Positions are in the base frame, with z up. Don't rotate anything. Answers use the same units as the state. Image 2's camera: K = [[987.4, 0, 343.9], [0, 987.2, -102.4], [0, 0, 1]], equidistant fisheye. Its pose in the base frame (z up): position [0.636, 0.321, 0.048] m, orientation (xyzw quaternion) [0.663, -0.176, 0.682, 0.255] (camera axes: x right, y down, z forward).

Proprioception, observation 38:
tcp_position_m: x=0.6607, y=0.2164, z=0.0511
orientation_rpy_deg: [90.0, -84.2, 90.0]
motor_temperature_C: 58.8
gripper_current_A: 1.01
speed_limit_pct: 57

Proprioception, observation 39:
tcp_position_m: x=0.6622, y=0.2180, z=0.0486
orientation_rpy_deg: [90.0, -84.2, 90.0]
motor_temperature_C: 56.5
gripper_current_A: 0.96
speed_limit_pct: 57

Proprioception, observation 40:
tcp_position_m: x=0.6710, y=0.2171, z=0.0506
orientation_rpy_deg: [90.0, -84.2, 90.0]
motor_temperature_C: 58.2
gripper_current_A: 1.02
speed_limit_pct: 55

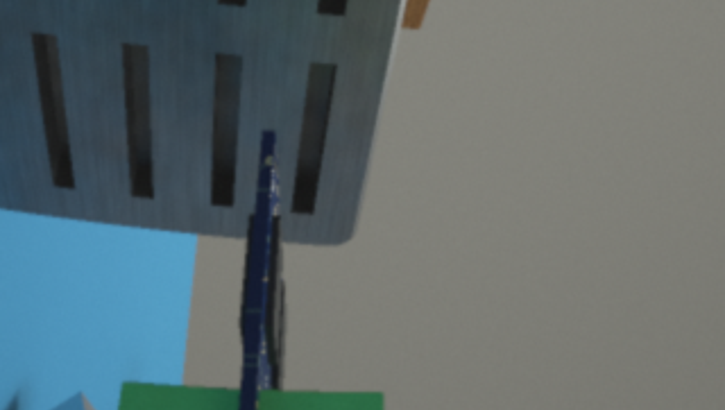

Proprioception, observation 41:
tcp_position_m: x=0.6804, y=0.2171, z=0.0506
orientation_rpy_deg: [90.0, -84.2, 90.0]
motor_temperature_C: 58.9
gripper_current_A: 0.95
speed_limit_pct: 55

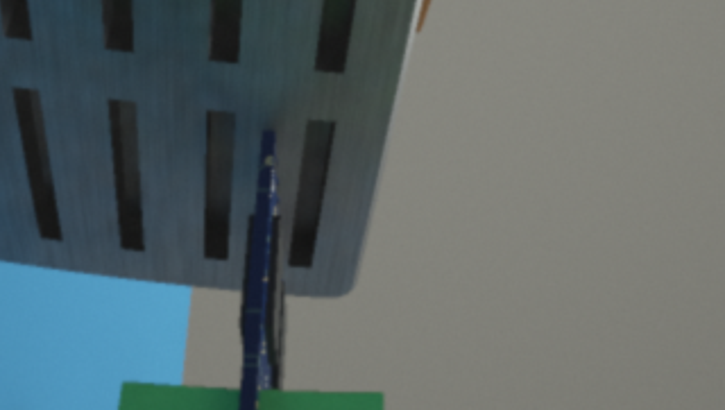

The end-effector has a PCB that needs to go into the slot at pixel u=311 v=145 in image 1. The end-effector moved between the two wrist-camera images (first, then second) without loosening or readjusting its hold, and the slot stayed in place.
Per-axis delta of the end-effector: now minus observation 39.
x=0.0182, y=-0.0009, z=0.0020
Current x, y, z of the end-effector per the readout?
x=0.6804, y=0.2171, z=0.0506
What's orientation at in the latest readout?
[90.0, -84.2, 90.0]
